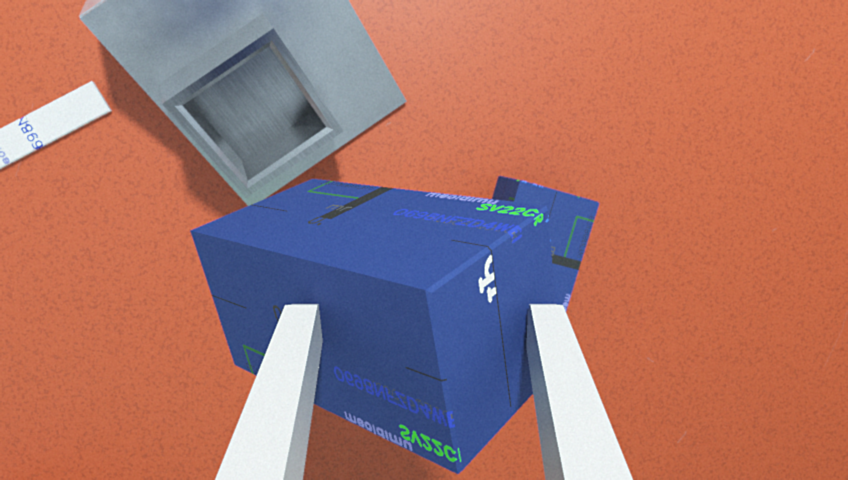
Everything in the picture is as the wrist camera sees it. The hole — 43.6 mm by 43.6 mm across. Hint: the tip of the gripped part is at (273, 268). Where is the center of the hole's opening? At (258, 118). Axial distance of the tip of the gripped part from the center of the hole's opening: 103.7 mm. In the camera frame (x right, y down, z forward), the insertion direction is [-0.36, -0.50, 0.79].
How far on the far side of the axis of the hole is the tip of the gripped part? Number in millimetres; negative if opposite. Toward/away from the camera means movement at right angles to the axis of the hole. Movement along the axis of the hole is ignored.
6.4
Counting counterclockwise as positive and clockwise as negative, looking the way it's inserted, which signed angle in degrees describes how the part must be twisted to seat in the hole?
26°
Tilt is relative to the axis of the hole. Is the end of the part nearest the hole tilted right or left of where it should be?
left
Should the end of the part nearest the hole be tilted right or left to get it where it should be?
right
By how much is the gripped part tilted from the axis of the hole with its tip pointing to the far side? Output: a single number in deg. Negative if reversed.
10
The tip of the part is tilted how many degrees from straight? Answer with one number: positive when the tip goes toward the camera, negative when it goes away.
-10°
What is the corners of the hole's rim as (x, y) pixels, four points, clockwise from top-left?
(182, 107), (270, 47), (327, 128), (248, 182)
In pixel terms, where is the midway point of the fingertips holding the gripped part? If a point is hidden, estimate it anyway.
(424, 317)
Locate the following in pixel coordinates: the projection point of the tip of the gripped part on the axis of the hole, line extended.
(308, 237)
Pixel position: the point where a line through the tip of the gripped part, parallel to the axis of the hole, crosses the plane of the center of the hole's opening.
(234, 140)
